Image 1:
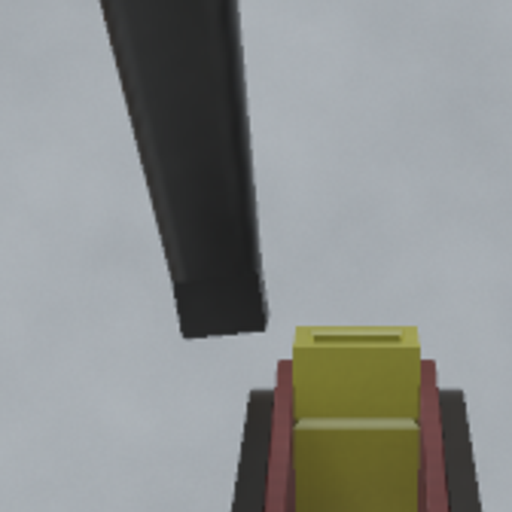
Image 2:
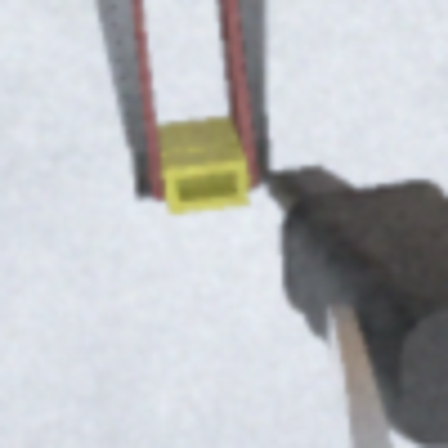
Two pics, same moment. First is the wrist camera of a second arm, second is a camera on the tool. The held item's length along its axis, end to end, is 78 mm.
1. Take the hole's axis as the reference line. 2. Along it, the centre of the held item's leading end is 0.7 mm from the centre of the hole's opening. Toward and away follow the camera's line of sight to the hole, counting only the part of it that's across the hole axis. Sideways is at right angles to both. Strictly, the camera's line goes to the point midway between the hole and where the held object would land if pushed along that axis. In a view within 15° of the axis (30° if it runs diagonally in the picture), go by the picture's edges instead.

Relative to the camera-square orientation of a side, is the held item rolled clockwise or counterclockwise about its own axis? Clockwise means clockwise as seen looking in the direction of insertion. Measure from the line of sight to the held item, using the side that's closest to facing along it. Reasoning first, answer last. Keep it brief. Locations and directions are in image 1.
Across its tip, its midline runs from (186, 333) to (266, 325)
Square to the camera, that would run from (186, 336) to (266, 323)
So it's rolled about 10° clockwise
Answer: clockwise
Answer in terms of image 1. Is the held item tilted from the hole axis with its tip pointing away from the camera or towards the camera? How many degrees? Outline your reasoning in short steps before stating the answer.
If it were straight, the held item would be seen about 74° from end-on
It's seen about 71° from end-on
Its tail end leans 74 - 71 = 3° towards the camera, so its tip points away from the camera
Answer: 3° away
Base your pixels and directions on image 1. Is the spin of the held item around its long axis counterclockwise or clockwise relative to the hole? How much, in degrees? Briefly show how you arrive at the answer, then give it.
Across its tip, its midline runs from (186, 333) to (266, 325)
Matched to the hole, that would run from (186, 334) to (266, 325)
So it's rolled about 2° clockwise
Answer: 2° clockwise
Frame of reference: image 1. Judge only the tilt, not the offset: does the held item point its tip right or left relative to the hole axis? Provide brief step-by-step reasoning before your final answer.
Tip at (226, 329)
20 mm back along its center line: (192, 128)
If it were straight, that would be at (219, 124)
The difference has a component of 26.1 px left
At about 10.73 px/mm, that's 26.1 / 10.73 = 2.4 mm
Its tail end leans asin(2.4 / 20) = 7° that way, so its tip points right
Answer: right
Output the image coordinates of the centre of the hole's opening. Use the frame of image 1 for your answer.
(356, 336)
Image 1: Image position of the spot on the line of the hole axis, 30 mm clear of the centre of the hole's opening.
(356, 20)
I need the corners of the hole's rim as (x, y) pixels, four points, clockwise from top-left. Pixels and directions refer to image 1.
(313, 331), (399, 331), (400, 342), (312, 342)
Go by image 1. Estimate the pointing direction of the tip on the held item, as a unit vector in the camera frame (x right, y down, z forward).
[0.12, 0.89, 0.43]
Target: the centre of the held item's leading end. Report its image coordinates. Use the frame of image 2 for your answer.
(293, 178)
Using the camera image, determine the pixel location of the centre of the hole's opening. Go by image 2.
(207, 188)
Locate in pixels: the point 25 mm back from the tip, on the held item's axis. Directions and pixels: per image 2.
(342, 224)
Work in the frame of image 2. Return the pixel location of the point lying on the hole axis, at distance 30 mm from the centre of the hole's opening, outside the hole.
(230, 266)
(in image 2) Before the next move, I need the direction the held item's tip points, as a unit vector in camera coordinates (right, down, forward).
[-0.19, -0.10, 0.98]
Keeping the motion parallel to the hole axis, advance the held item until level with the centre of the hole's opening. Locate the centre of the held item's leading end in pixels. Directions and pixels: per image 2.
(292, 176)
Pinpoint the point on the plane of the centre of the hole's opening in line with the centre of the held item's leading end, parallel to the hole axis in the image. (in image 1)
(227, 337)
